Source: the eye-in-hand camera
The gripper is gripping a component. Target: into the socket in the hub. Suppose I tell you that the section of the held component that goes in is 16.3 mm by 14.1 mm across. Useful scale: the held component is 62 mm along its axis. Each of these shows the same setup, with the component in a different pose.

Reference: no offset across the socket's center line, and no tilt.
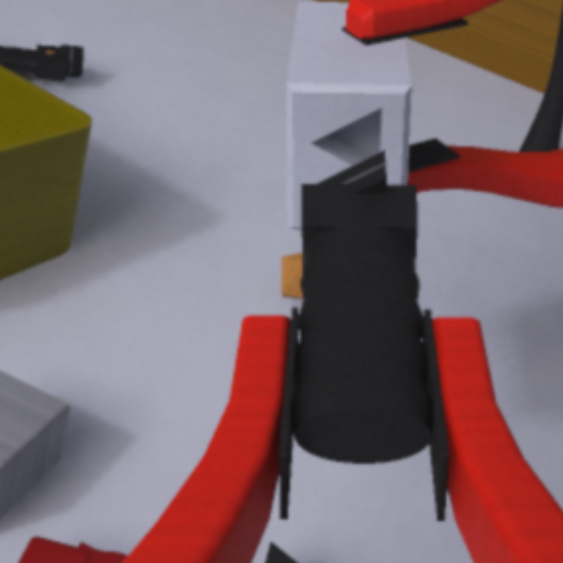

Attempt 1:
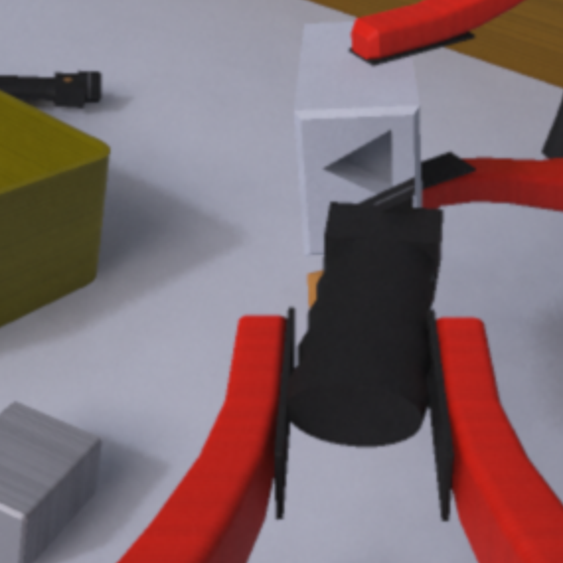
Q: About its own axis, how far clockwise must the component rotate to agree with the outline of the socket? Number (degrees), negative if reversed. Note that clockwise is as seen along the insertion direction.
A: -4

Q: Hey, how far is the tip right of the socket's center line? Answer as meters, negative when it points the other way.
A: 0.0033

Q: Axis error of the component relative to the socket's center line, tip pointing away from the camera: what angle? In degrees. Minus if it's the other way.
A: 8

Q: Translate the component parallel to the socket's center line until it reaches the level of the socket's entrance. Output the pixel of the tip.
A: (385, 173)

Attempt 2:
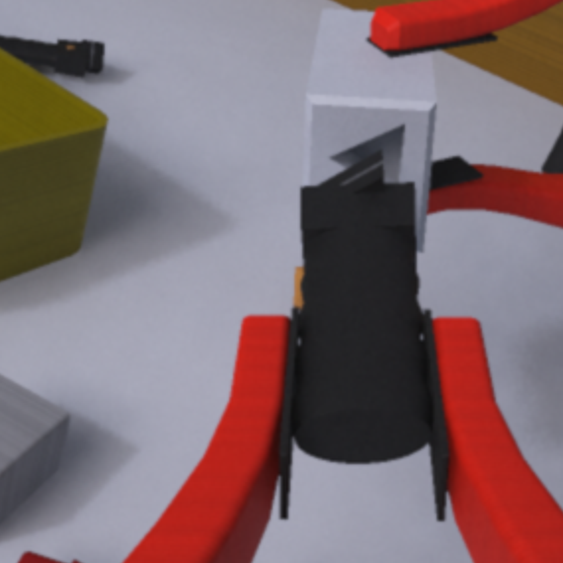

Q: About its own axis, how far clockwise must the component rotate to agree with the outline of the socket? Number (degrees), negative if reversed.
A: 5

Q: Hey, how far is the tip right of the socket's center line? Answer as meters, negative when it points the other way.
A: -0.0035

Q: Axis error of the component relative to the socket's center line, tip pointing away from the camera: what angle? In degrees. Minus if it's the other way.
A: 0

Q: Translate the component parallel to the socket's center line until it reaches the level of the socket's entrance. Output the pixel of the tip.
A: (359, 164)
